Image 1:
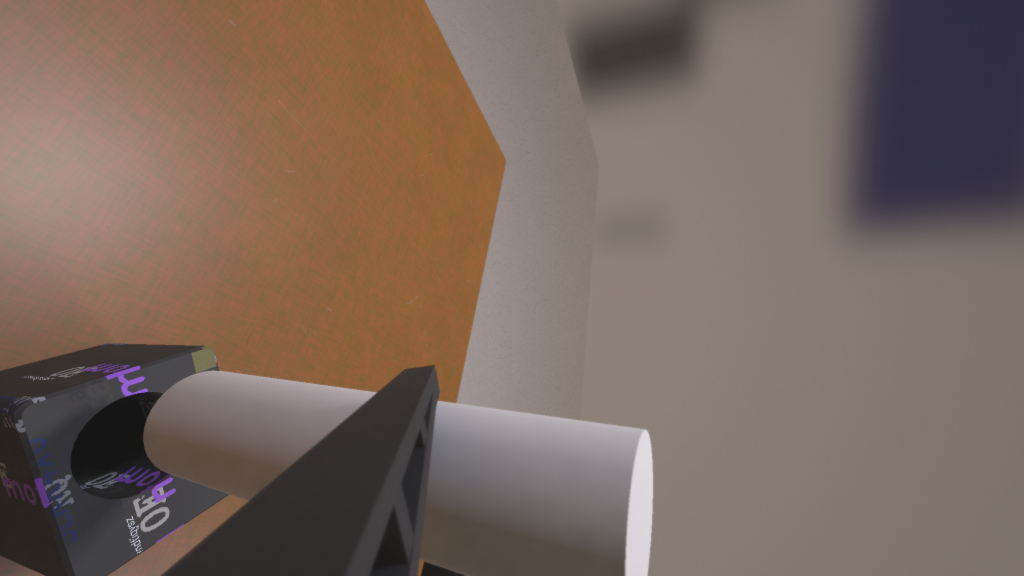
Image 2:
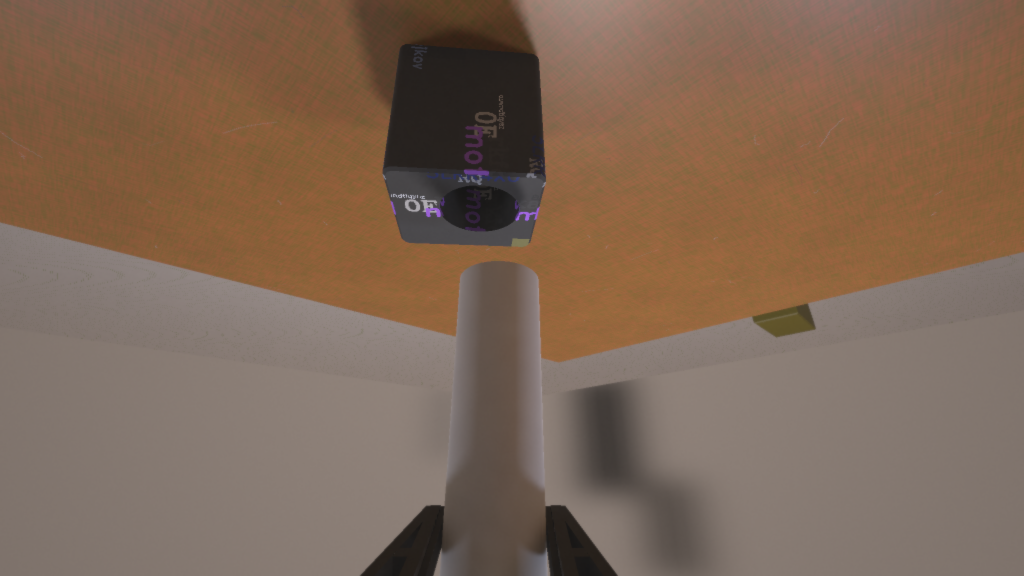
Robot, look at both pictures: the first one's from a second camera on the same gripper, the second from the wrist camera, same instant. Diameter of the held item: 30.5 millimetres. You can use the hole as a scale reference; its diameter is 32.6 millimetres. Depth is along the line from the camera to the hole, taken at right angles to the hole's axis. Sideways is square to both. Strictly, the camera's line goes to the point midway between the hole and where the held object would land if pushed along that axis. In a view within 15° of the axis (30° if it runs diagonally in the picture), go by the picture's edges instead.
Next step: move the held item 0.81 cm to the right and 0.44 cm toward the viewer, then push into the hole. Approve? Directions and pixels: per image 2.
No. That move goes the wrong way. Swing the held item's tail end 4 deg away from the viewer, pivoting on its tip. Shift the held item 0.81 cm to the left and 0.44 cm toward the viewer. Then slide it straight in.
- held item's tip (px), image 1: [205, 421]
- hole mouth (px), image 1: [138, 443]
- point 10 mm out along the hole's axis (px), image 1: [157, 446]
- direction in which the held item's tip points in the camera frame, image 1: [-0.90, 0.00, 0.43]
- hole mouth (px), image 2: [479, 210]
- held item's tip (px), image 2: [499, 281]
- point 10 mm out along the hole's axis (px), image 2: [479, 231]
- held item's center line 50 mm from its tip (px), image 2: [496, 412]
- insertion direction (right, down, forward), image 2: [-0.02, -0.91, 0.40]
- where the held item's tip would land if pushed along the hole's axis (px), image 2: [499, 216]
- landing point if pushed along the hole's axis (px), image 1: [146, 414]
